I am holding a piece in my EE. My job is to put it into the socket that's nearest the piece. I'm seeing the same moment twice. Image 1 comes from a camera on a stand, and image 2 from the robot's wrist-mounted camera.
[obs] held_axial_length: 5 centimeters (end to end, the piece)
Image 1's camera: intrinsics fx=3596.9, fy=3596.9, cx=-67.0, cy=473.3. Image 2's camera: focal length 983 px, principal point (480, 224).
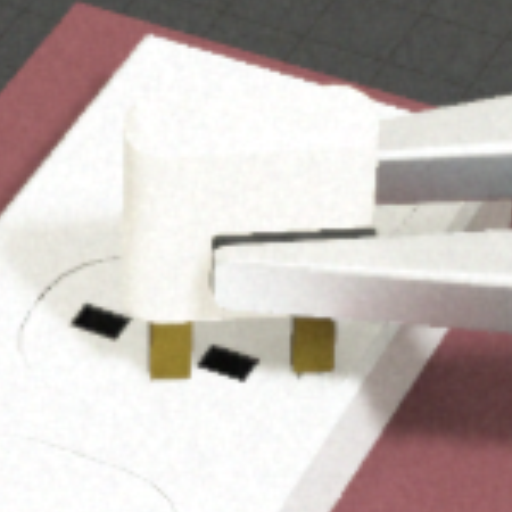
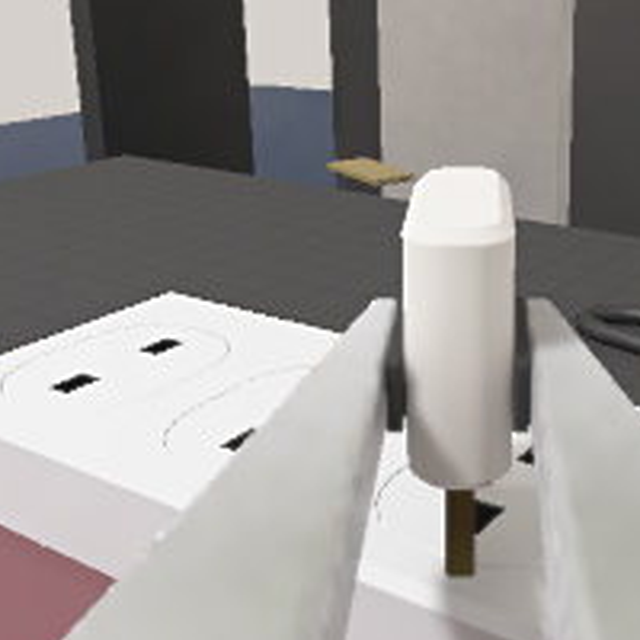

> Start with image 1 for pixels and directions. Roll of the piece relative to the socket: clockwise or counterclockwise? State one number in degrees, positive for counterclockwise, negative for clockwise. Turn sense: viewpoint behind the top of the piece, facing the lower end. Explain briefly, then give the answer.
Across its lower end, its midline runs from (149, 375) to (331, 365)
Matched to the socket, that would run from (157, 343) to (324, 398)
So it's rolled about 31° counterclockwise
Answer: 31
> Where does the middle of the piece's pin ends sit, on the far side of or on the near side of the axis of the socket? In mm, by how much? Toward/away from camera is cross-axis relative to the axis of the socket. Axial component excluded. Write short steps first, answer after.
Image 1: lower end at (240, 370), socket at (163, 342)
Image 2: lower end at (462, 521), socket at (510, 483)
Let g be the gap along the axis, d the offset away from image 1's camera, and s the offset to the right in image 1
s ≈ 12.0 mm
In image 1 it looks -4.1 mm out along the axis: 0.75 g + 0.66 d - 0.01 s = -4.1
In image 2 it looks -7.2 mm across the axis (right is positive): 1.0 d - 0.09 s = -7.2
Solving: g = 0.1 mm, d = -6.1 mm
Answer: near side, 6.1 mm
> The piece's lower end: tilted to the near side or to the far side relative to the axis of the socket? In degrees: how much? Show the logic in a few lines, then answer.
If it were straight, the piece would be seen about 48° from end-on
It's seen about 48° from end-on
Its top leans 48 - 48 = 0°
Answer: 0 deg
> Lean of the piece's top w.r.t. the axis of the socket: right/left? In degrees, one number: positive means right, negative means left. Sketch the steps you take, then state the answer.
Lower end at (240, 370)
50 mm back along its center line: (251, 114)
If it were straight, that would be at (251, 114)
The difference has a component of 0.0 px right
At about 6.92 px/mm, that's 0.0 / 6.92 = 0.0 mm
Its top leans asin(0.0 / 50) = 0° that way
Answer: 0
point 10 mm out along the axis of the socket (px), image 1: (164, 293)
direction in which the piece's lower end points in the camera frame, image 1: [0.03, 0.72, 0.69]
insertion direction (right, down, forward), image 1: [0.03, 0.72, 0.69]
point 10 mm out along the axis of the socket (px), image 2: (511, 426)
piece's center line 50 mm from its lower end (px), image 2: (460, 196)
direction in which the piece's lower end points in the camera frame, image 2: [0.00, 0.96, 0.27]
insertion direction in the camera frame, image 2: [0.00, 0.96, 0.27]
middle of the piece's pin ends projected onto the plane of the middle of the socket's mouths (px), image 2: (462, 522)
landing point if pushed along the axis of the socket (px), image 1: (240, 371)
